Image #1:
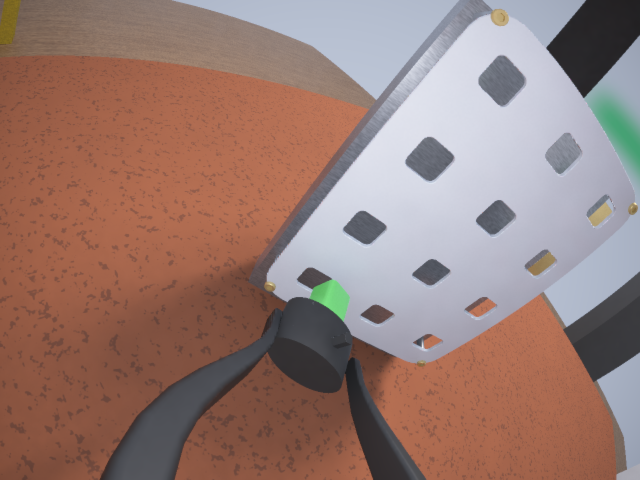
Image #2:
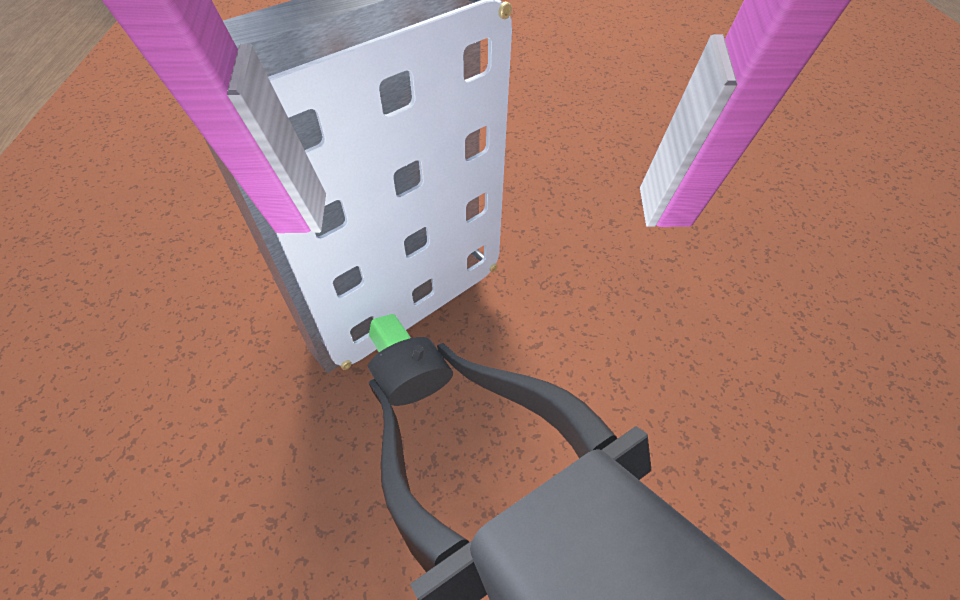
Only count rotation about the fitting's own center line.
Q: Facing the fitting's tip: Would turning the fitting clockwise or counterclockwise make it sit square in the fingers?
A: Clockwise
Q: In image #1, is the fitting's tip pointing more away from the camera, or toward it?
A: Away
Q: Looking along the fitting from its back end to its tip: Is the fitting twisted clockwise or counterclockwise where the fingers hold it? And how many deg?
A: Clockwise, 18°
